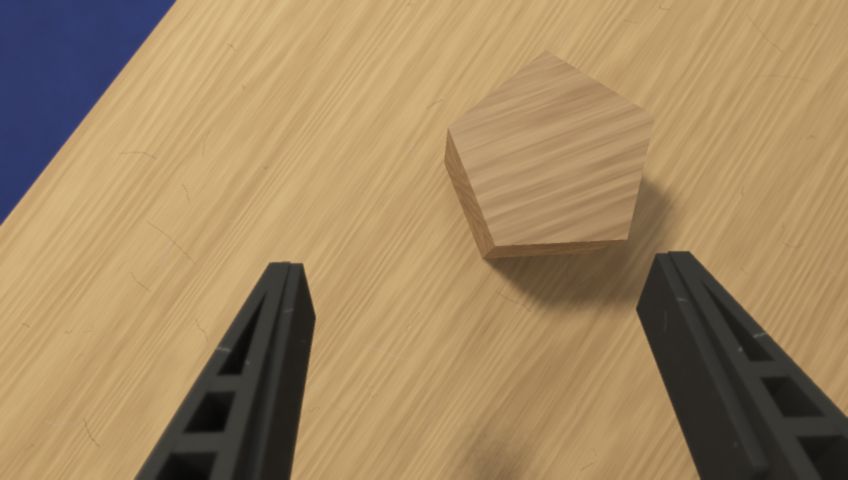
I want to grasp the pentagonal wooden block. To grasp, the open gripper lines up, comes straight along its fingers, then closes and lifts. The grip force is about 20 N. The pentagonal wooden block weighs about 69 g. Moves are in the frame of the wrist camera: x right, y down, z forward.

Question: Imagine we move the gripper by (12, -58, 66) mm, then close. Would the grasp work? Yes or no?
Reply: No
